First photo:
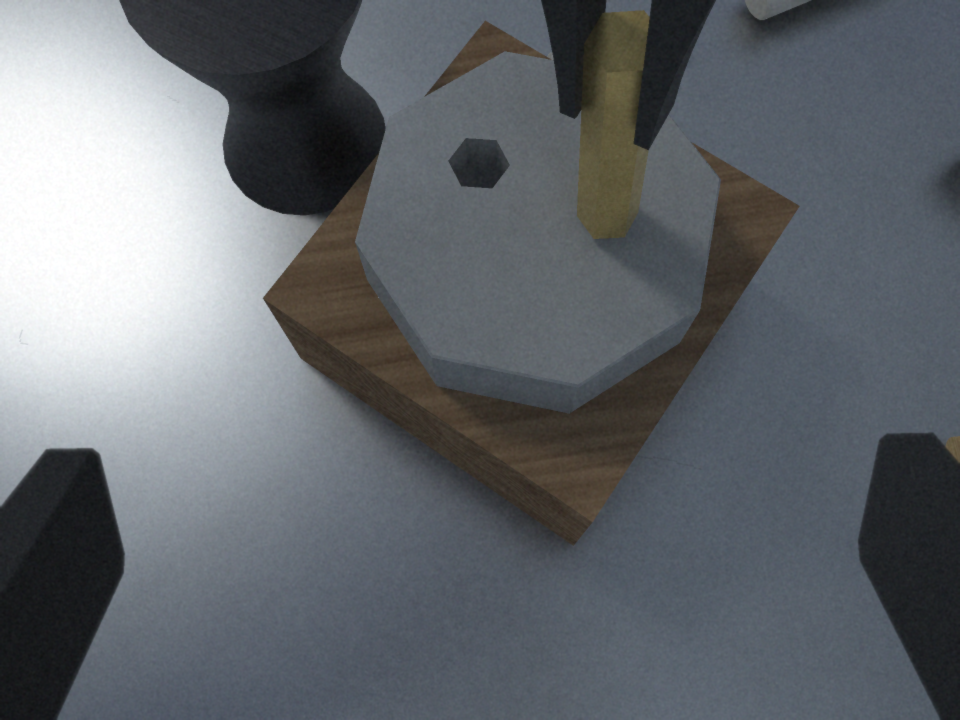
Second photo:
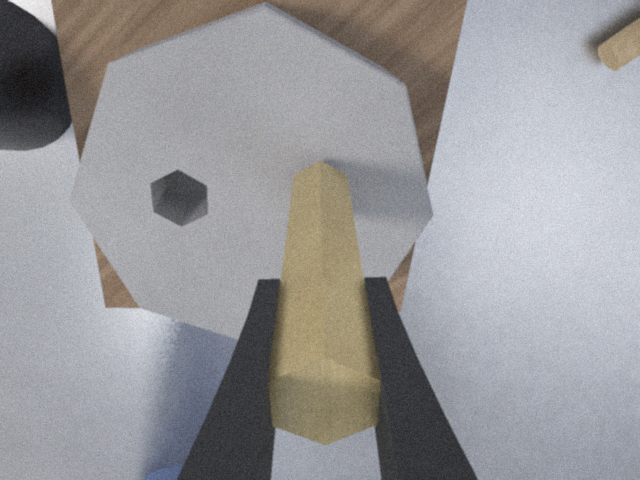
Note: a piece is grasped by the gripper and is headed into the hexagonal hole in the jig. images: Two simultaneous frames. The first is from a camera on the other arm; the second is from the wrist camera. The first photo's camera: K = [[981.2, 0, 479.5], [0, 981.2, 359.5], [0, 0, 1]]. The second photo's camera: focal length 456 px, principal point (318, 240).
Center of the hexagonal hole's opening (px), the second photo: (179, 199)
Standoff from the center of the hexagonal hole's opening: 2.7 mm
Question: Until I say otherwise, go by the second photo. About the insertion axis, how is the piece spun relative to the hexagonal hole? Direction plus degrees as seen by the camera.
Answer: CCW 6°
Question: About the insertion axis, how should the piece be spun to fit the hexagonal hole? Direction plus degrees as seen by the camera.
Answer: CW 6°
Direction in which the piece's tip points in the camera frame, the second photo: [0.00, -0.48, 0.88]
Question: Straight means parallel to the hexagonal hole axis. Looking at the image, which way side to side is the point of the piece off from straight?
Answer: Right
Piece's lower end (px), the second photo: (320, 189)
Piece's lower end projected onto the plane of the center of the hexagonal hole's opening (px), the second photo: (319, 185)
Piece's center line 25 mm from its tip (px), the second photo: (321, 230)
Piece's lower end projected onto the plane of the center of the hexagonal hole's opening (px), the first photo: (606, 218)
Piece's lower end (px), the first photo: (607, 214)
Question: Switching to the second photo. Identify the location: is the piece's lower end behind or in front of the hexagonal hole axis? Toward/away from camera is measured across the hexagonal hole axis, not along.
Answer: In front
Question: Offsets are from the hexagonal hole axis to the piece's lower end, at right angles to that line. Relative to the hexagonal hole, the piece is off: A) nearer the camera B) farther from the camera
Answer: A
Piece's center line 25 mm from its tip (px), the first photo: (612, 168)
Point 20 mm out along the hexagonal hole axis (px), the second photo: (165, 232)
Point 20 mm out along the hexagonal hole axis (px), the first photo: (478, 127)
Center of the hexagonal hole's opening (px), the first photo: (479, 163)
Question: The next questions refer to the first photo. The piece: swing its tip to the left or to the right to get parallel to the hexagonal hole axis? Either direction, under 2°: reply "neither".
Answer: Left
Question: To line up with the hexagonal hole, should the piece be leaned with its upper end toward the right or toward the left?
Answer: Its upper end should be leaned toward the right.
